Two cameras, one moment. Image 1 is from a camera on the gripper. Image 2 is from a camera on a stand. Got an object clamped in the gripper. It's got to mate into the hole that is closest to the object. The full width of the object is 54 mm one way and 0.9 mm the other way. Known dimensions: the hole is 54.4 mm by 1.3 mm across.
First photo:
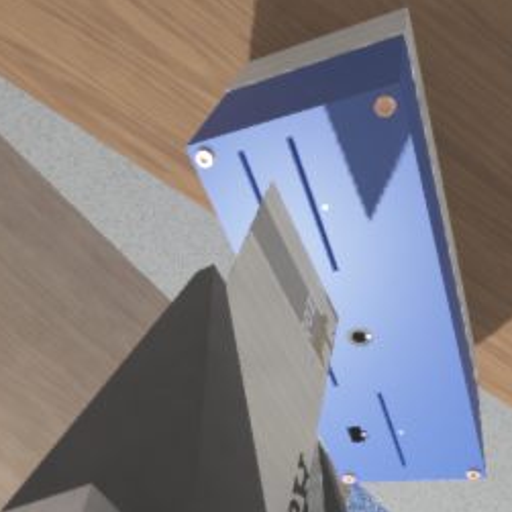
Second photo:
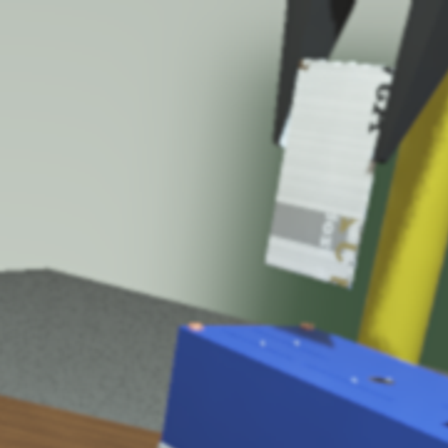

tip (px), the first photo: [307, 254]
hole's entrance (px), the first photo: [314, 209]
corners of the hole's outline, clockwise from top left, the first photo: [288, 141], [292, 140], [336, 267], [333, 268]
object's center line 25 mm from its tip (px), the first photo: [293, 304]
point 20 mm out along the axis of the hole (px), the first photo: [305, 239]
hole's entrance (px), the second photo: [288, 343]
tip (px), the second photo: [306, 274]
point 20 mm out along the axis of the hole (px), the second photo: [297, 298]
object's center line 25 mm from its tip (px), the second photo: [317, 216]
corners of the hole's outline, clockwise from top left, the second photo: [253, 330], [255, 330], [326, 358], [324, 358]
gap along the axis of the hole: 30.5 mm
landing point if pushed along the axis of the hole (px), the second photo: [292, 343]
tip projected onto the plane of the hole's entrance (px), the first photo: [320, 207]

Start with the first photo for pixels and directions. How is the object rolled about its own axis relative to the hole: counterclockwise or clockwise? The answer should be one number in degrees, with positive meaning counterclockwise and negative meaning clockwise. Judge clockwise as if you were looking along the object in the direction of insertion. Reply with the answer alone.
4

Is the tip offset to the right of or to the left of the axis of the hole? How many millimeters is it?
2.0 mm right

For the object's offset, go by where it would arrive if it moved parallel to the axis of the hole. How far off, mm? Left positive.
-2.0 mm

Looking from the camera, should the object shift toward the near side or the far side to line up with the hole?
Far side
